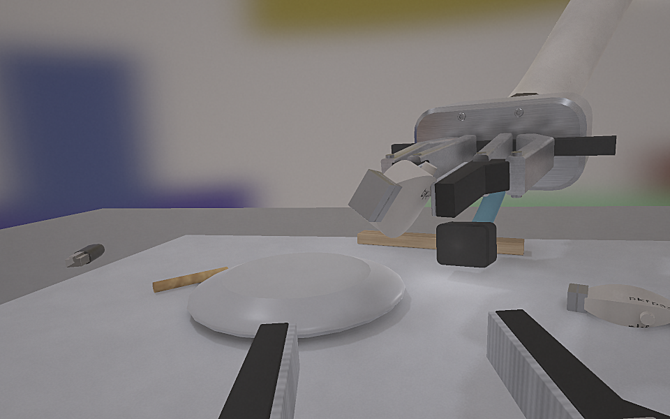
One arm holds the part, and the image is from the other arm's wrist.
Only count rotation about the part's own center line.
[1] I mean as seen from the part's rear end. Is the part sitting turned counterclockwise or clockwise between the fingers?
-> counterclockwise
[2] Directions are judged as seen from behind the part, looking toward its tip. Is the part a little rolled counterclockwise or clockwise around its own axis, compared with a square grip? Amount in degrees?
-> counterclockwise, 31°
